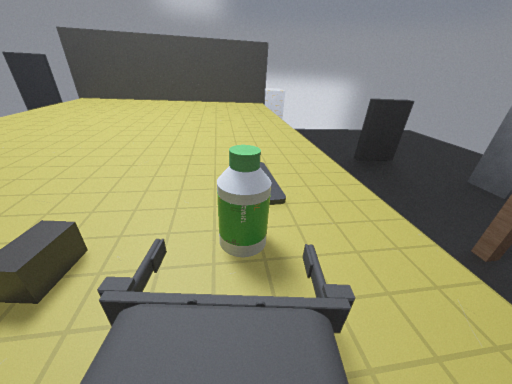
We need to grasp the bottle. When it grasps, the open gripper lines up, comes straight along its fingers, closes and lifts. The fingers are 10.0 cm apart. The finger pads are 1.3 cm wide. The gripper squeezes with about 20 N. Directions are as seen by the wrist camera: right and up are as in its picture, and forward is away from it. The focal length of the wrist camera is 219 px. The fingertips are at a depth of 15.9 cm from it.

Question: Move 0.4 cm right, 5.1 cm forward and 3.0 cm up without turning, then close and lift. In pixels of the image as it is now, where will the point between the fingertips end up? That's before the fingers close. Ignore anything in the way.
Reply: [243, 202]

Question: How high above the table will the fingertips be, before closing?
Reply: 5.3 cm

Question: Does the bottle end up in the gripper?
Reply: Yes

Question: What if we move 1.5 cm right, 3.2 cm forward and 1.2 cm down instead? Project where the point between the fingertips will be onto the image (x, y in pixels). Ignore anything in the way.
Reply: [255, 252]

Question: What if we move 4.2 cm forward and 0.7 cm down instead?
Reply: [239, 243]
